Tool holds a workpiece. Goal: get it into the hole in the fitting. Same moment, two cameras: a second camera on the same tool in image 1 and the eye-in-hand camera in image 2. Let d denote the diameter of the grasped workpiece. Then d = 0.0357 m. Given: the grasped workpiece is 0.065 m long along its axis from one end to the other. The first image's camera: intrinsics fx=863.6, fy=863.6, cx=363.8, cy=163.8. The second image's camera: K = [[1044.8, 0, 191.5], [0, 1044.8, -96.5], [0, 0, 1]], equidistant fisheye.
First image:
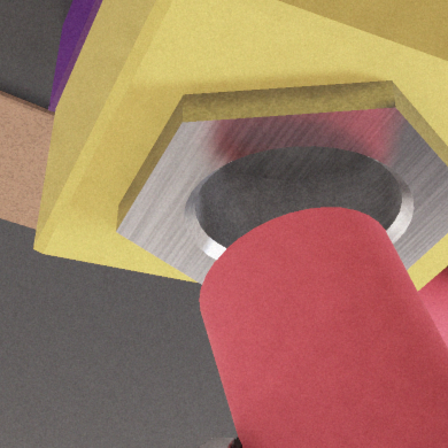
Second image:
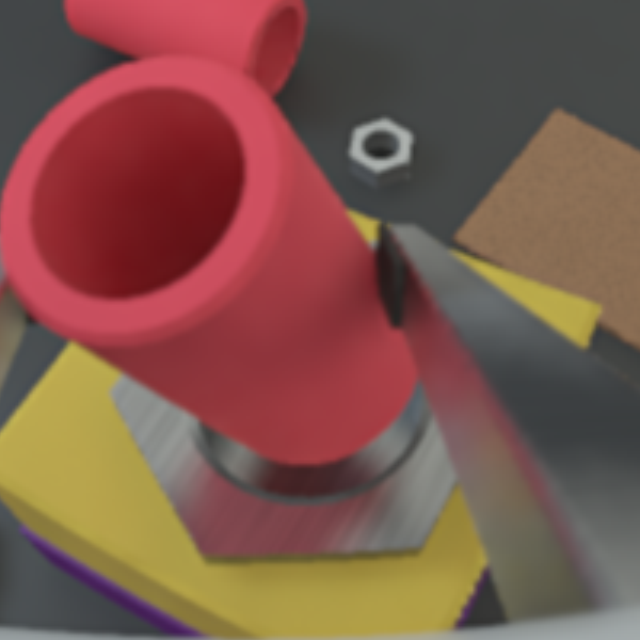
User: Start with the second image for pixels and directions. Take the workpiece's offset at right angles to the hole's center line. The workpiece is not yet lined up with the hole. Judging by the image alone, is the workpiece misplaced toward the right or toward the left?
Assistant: Toward the right
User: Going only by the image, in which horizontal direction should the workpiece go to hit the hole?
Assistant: Leftward
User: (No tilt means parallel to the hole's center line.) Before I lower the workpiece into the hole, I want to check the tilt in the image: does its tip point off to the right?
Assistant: Yes
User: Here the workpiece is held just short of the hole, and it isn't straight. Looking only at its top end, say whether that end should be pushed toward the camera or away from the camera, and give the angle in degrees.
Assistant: Away from the camera, 7°
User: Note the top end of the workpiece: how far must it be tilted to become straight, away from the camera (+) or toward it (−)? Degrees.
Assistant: 7°
